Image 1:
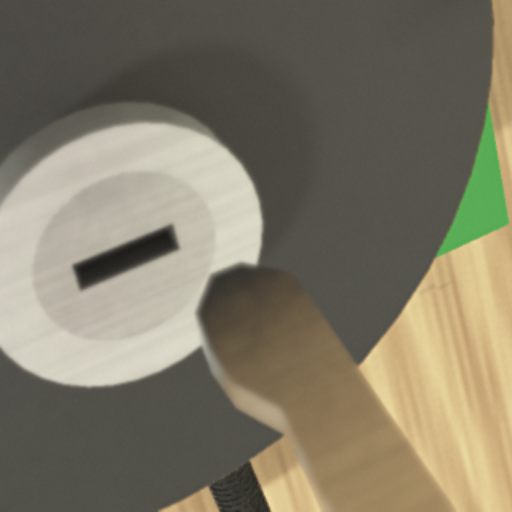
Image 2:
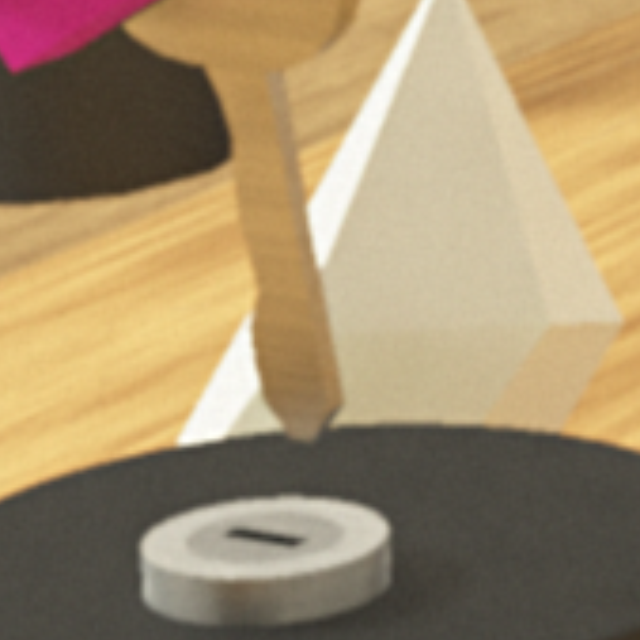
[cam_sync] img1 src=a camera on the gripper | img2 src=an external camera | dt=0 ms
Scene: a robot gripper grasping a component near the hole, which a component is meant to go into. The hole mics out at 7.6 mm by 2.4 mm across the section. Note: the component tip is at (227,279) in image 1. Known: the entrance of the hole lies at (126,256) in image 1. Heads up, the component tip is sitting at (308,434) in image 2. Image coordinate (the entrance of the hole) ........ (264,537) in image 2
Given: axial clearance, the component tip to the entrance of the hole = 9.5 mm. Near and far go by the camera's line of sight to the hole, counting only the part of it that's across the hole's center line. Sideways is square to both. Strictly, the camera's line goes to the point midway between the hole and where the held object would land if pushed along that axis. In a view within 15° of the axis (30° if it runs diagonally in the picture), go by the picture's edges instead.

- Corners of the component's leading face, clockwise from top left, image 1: (210,273), (240,261), (244,284), (214,297)
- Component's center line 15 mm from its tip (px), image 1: (318,426)
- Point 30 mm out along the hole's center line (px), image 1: (278,499)
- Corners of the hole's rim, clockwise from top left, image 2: (220,536), (237,527), (309,539), (292,547)
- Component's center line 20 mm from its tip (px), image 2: (267,216)
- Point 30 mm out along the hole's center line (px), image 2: (239,195)
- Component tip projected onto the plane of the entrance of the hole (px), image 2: (316,541)
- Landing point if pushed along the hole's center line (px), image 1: (184,220)
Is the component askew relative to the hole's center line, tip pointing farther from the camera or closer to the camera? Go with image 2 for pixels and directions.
Farther
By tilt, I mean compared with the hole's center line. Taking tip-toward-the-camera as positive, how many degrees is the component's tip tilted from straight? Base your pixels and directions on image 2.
-7 degrees
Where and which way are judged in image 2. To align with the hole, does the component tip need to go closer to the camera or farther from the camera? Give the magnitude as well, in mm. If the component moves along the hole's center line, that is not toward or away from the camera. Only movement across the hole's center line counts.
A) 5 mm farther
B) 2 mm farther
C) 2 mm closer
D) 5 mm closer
B
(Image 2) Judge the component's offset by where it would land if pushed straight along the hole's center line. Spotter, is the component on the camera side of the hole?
Yes
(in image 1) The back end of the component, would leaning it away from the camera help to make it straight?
No
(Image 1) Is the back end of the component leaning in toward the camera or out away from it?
away
